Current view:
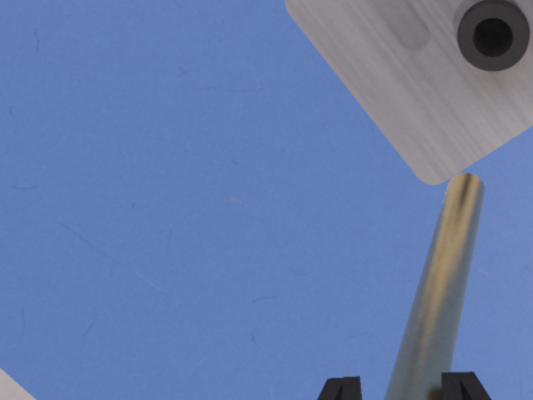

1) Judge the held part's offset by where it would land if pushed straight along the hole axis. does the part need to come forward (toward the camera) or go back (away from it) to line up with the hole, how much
forward, 20.7 mm

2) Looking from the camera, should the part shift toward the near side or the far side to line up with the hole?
Near side
